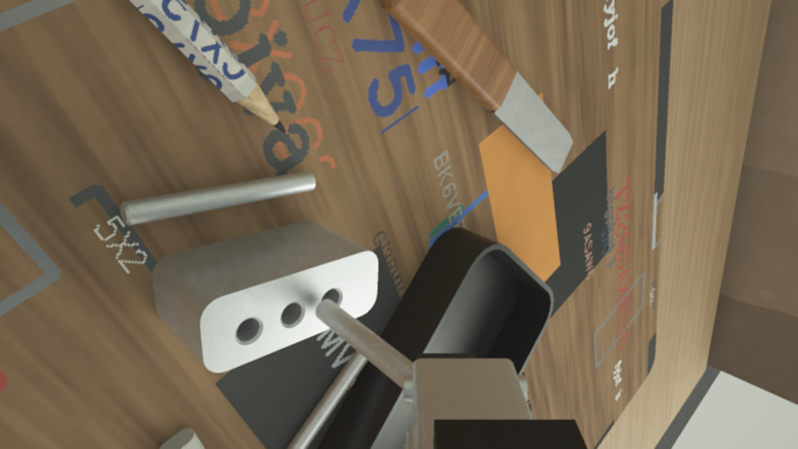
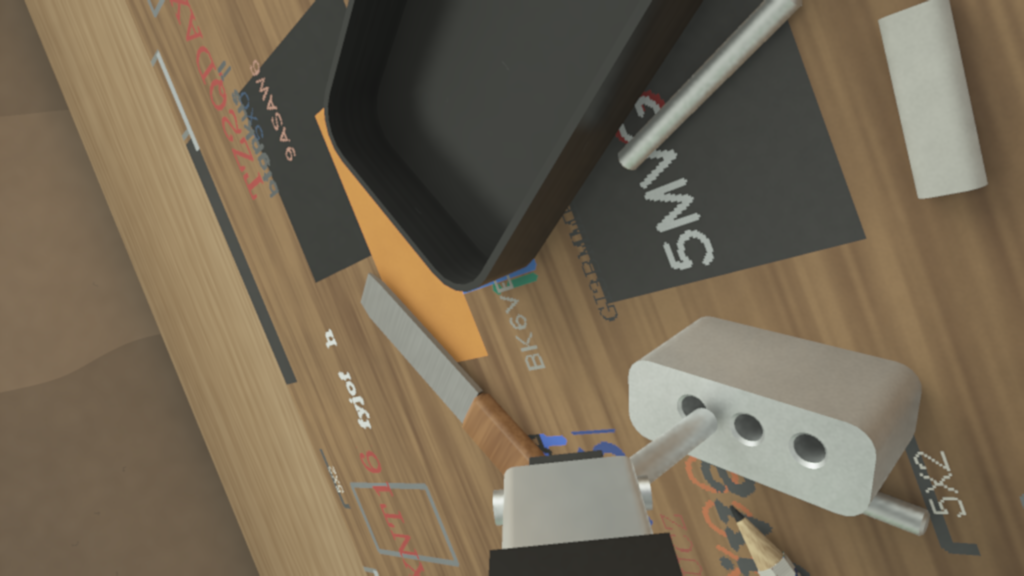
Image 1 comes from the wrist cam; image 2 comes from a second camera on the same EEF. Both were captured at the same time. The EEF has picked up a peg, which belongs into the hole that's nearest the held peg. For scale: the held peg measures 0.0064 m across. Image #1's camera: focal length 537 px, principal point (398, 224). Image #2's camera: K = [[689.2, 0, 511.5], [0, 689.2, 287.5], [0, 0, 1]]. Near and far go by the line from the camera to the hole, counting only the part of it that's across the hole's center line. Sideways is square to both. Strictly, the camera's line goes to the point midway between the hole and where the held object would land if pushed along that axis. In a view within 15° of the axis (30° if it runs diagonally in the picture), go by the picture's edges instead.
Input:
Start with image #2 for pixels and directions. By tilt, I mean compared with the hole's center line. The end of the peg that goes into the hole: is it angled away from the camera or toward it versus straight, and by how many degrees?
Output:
Away from the camera, 3.2°

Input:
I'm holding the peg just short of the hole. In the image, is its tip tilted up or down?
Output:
Down

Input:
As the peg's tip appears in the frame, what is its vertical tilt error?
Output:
Tip tilted down

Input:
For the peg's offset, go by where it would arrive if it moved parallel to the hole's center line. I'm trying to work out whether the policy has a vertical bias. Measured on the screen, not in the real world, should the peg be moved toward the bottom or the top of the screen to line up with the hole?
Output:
Top

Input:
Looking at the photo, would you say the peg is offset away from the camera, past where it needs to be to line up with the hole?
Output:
No

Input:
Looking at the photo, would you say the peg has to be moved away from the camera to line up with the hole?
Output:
Yes

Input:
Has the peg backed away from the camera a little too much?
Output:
No
